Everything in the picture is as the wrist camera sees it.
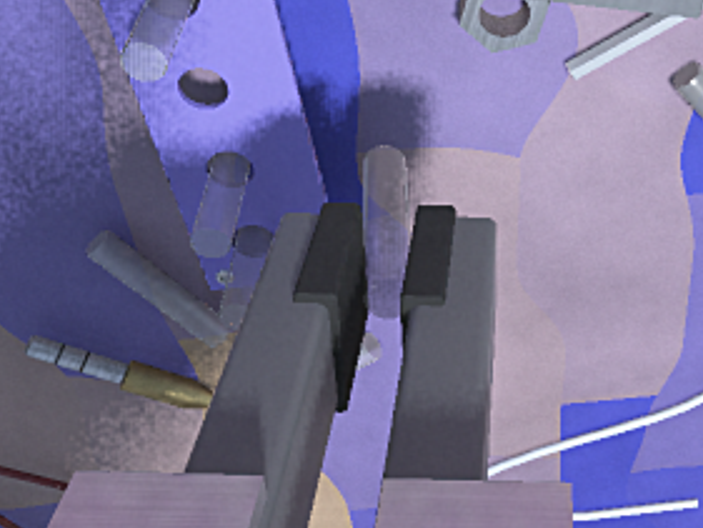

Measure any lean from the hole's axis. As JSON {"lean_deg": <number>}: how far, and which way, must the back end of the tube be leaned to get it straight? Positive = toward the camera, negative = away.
{"lean_deg": -8}

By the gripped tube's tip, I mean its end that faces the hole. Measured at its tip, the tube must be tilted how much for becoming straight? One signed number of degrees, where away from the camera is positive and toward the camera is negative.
-8°

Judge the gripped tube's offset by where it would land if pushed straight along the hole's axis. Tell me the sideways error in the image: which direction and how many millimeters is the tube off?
Right, 42.0 mm

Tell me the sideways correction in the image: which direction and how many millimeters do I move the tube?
Left, 42.0 mm

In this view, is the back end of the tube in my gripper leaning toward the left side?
No

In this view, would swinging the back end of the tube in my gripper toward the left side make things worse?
No

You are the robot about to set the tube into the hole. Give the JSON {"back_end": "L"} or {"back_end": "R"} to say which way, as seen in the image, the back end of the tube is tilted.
{"back_end": "R"}
